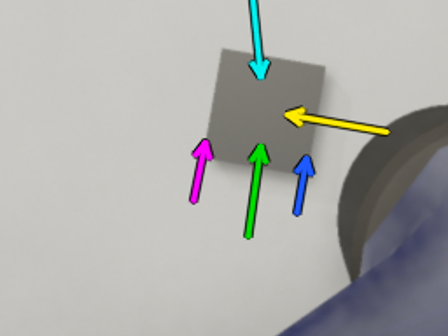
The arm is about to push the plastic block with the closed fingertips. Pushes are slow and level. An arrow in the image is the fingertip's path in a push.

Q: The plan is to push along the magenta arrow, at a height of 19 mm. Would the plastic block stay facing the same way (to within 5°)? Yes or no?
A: No
